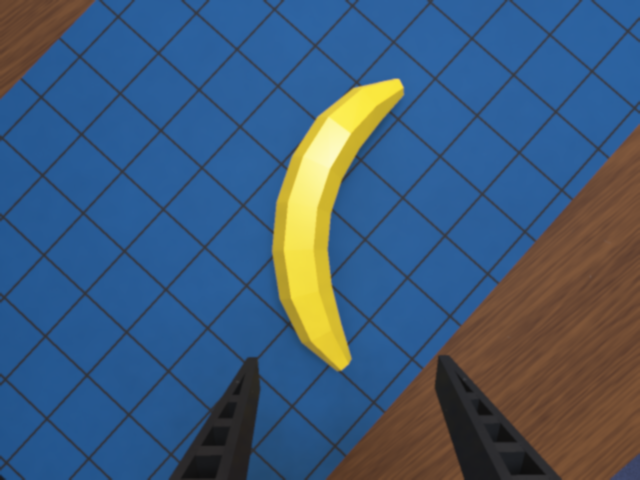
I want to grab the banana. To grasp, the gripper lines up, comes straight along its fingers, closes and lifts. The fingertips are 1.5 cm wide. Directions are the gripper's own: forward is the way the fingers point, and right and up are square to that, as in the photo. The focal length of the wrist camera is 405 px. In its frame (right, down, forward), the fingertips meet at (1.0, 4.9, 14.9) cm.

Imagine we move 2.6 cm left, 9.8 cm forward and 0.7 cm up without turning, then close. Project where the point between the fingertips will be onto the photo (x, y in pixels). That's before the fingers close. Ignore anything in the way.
(291, 248)

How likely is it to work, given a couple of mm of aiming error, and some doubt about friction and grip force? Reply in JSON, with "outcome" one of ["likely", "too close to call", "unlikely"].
{"outcome": "likely"}
